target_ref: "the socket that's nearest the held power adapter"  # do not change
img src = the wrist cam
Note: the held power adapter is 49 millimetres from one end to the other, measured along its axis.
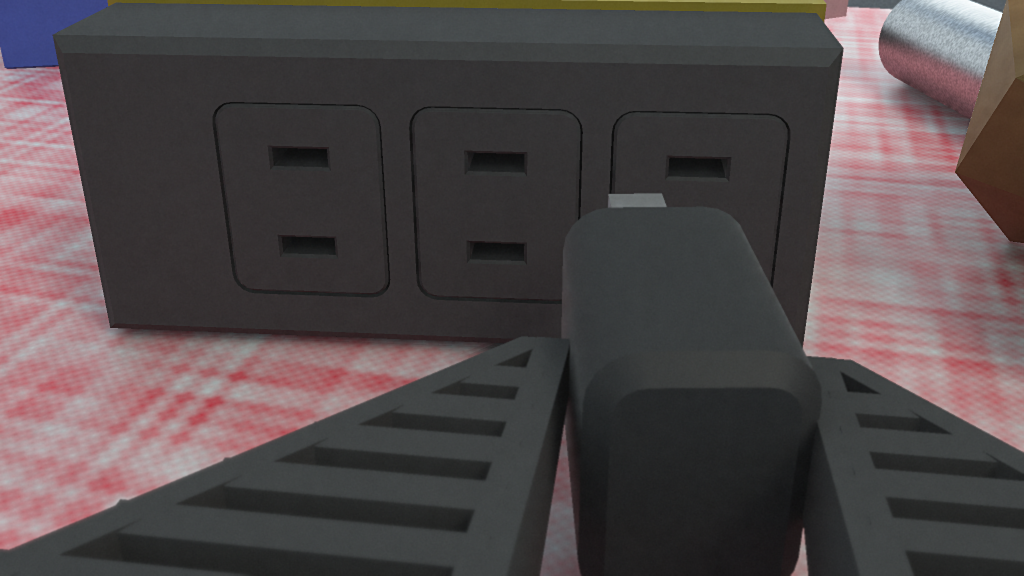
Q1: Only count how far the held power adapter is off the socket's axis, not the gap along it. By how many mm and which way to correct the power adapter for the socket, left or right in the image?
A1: 8 mm right
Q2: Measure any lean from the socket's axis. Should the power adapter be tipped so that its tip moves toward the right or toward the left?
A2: Its tip should move toward the right.
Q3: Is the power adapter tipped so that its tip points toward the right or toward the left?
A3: Its tip points toward the left.
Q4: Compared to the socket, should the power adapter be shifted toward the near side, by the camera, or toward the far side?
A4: Toward the far side, 2 mm.
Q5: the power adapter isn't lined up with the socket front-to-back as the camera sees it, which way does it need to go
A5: back, away from the camera
